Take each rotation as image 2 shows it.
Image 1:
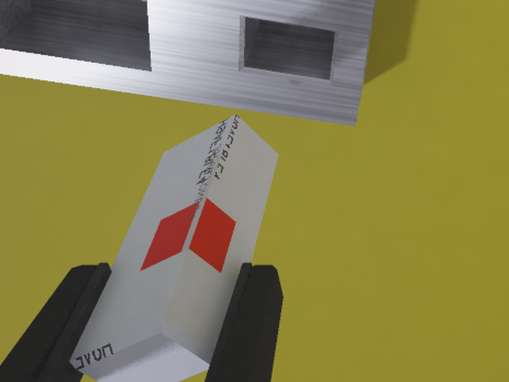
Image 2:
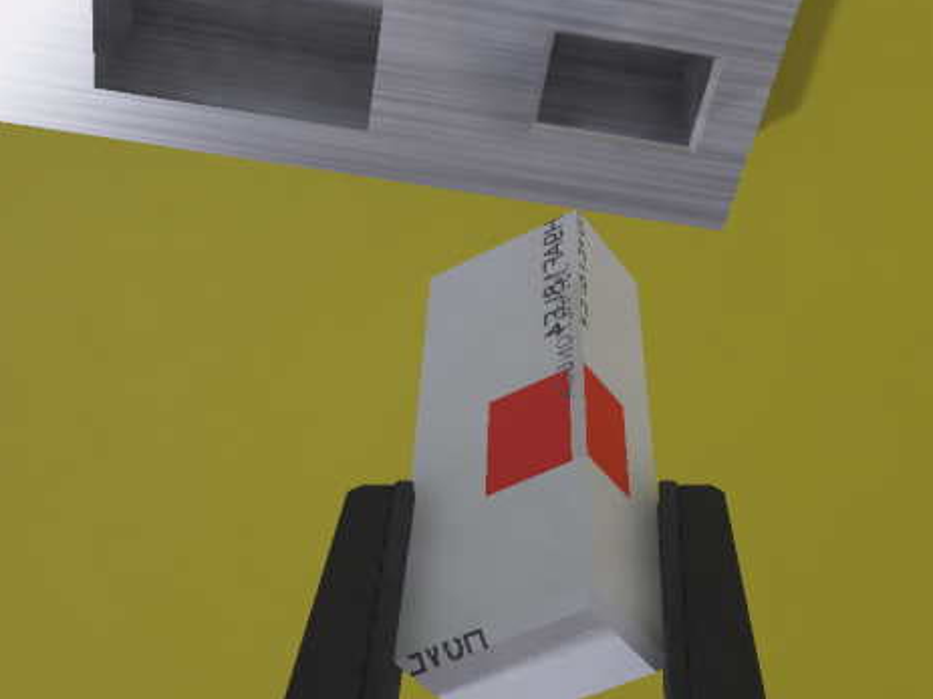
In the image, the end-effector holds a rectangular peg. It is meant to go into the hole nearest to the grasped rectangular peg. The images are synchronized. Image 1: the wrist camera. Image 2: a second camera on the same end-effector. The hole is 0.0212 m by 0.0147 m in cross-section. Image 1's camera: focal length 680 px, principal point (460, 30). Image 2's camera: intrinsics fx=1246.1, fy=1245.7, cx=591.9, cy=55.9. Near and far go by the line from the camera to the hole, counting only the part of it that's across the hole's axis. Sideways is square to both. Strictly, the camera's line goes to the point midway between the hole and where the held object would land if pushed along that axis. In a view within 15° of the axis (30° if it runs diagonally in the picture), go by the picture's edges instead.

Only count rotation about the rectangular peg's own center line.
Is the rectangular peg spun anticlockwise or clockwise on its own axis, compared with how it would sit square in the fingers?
anticlockwise

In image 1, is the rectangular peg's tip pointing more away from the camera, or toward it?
away

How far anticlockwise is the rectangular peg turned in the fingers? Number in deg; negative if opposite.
+31
